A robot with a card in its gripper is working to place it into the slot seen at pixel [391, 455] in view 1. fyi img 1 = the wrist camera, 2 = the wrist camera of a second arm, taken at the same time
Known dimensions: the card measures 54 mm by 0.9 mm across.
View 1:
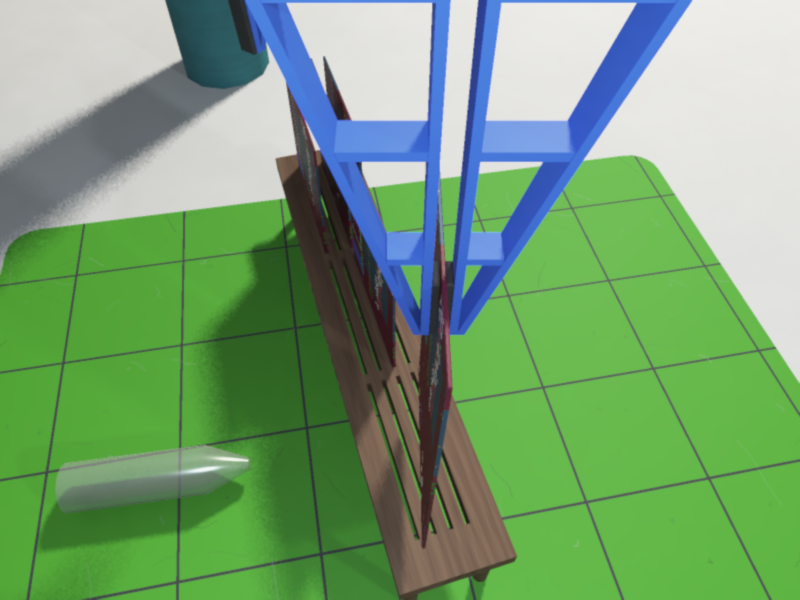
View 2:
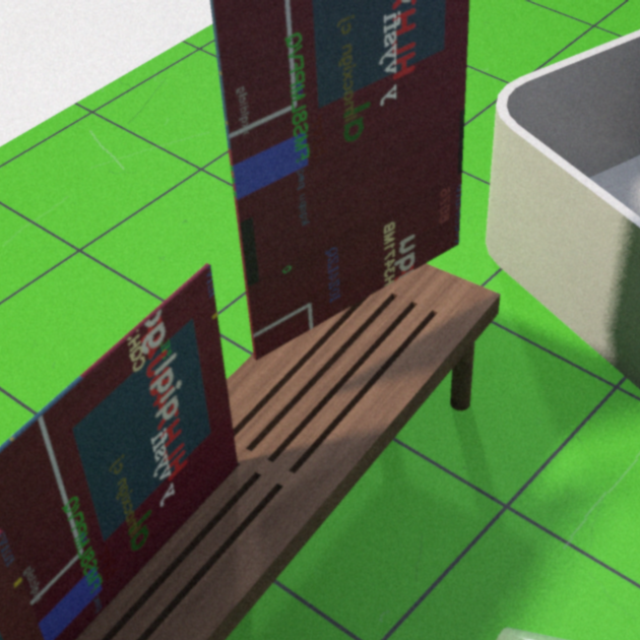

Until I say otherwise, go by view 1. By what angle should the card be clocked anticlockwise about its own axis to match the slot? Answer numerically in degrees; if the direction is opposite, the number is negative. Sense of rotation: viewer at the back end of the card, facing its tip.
+17
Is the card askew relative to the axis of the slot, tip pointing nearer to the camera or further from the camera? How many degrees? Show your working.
If it were straight, the card would be seen about 24° from end-on
It's seen about 24° from end-on
Its back end leans 24 - 24 = 0°
Answer: 0 deg
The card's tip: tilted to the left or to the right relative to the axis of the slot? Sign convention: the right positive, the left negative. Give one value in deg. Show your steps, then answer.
Tip at (421, 453)
50 mm back along its center line: (431, 363)
If it were straight, that would be at (428, 363)
The difference has a component of 2.6 px to the right
At about 4.34 px/mm, that's 2.6 / 4.34 = 0.6 mm
Its back end leans asin(0.6 / 50) = 1° that way, so its tip points to the left
Answer: -1
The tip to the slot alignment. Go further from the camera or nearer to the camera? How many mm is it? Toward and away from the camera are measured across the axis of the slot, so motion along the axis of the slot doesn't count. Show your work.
View 1: tip at (421, 453), slot at (391, 455)
View 2: tip at (361, 299), slot at (367, 386)
Let g be the gap along the axis, d the offset away from view 1's camera, and s the offset to the right in view 1
s ≈ 9.2 mm
In view 1 it looks 0.4 mm out along the axis: 0.4 g + 0.91 d - 0.05 s = 0.4
In view 2 it looks 17.9 mm out along the axis: 0.69 g - 0.44 d + 0.58 s = 17.9
Solving: g = 14.7 mm, d = -5.5 mm
Answer: 5.5 mm further
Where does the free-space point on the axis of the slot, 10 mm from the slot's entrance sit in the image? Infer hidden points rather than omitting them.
(390, 441)
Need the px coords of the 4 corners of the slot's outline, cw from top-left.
(366, 386), (371, 384), (419, 536), (414, 537)
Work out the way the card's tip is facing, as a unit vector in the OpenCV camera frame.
[-0.02, 0.61, 0.79]
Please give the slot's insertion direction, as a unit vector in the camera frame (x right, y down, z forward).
[-0.01, 0.61, 0.79]
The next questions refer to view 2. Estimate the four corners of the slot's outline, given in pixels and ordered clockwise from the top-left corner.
(430, 312), (436, 314), (297, 470), (290, 467)
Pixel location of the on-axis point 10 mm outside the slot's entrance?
(367, 352)
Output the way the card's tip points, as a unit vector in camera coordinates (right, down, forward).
[0.01, 0.69, 0.72]
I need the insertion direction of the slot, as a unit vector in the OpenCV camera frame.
[0.00, 0.69, 0.73]
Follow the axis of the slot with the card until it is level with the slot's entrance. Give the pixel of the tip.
(362, 350)
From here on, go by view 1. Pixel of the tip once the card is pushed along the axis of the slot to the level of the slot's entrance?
(419, 473)
